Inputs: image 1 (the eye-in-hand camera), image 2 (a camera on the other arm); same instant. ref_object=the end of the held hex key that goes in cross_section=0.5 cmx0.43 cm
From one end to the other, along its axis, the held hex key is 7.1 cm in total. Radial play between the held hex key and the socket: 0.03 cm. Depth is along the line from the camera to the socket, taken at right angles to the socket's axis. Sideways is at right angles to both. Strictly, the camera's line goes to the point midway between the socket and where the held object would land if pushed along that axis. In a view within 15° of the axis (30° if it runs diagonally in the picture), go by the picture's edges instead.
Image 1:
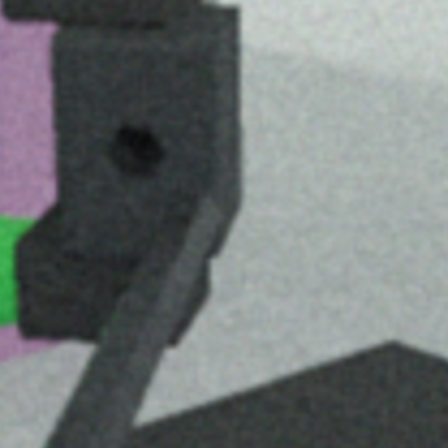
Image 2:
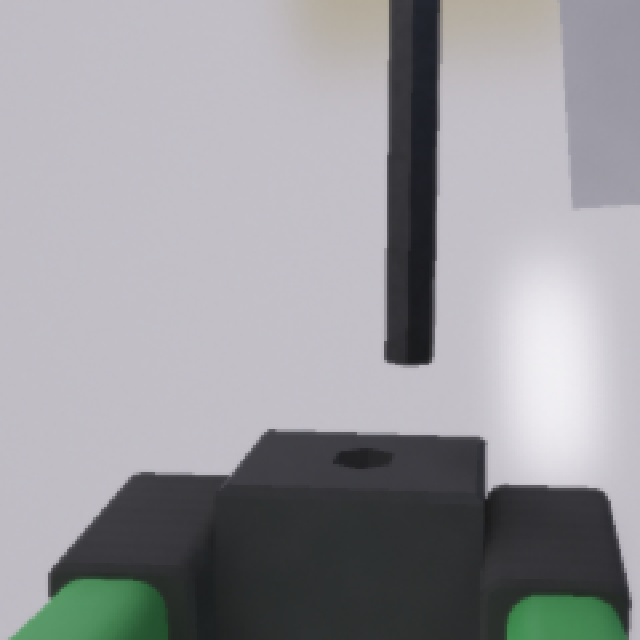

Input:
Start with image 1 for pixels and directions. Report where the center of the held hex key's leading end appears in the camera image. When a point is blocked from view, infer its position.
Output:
(193, 213)
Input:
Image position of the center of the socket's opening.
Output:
(135, 152)
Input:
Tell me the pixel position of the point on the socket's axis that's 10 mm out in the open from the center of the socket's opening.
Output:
(110, 188)
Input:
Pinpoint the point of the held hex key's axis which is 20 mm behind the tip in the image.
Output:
(150, 306)
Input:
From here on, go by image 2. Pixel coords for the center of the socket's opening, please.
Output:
(363, 458)
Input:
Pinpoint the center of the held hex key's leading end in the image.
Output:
(409, 361)
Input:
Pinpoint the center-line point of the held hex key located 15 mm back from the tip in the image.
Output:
(412, 196)
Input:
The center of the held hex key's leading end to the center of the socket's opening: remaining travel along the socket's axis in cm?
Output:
0.7 cm
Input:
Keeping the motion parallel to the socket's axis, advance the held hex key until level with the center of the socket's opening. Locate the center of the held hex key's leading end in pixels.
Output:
(408, 435)
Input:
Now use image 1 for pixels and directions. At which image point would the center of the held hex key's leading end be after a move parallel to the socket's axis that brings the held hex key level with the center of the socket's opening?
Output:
(207, 187)
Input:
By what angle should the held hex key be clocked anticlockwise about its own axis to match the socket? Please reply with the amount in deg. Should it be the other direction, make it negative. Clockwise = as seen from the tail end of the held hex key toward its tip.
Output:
+1
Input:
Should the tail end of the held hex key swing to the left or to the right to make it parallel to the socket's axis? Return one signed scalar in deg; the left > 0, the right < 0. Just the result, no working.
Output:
+1
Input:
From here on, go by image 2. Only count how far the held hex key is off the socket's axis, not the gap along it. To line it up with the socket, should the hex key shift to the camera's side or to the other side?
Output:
the camera's side
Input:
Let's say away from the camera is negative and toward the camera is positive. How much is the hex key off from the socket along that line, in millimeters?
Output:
-6 mm
